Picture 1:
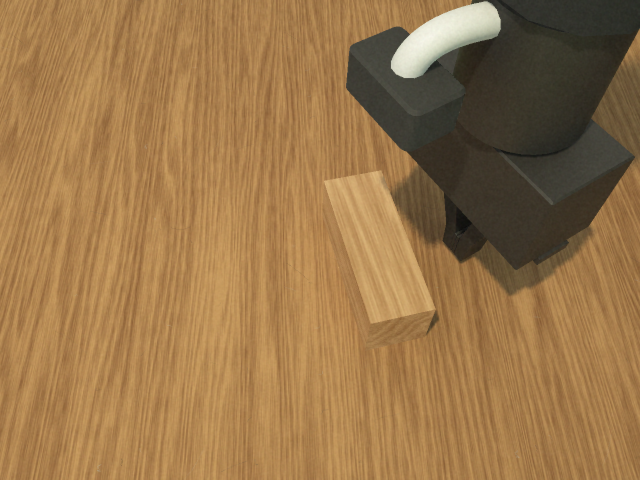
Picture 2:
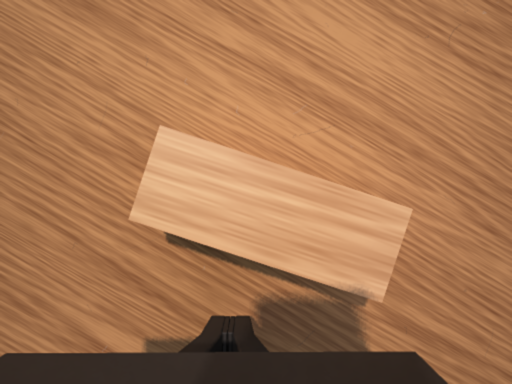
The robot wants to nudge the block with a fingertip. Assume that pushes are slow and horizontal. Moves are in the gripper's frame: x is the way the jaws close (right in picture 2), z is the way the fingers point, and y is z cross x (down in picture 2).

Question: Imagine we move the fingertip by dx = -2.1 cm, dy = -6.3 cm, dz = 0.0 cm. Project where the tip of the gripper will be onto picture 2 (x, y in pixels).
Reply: [185, 199]

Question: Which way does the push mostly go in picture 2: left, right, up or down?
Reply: up

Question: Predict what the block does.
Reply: It slides, and turns clockwise by about 25° (seen from above).
